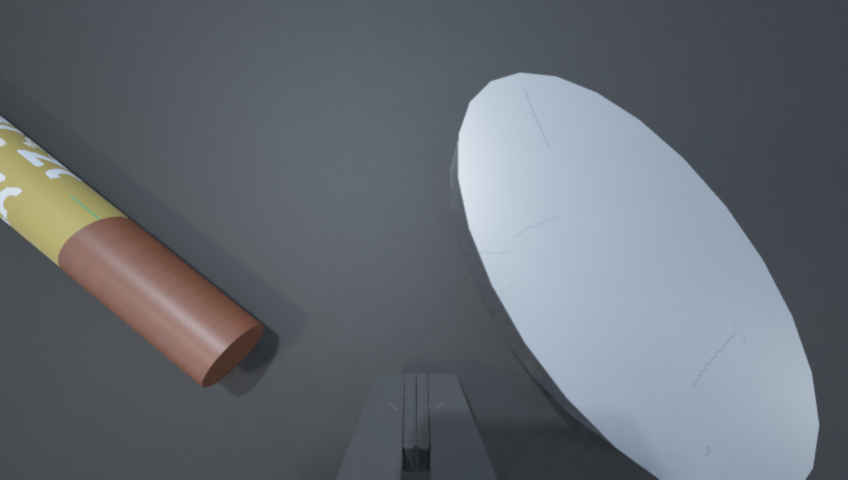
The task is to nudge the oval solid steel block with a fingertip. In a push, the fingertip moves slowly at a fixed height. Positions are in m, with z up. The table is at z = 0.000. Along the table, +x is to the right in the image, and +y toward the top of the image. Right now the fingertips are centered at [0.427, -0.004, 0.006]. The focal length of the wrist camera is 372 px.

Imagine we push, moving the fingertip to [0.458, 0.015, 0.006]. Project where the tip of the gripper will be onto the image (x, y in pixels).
[551, 299]

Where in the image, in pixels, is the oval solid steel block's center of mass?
[603, 275]

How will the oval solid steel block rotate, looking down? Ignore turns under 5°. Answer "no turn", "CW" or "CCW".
no turn
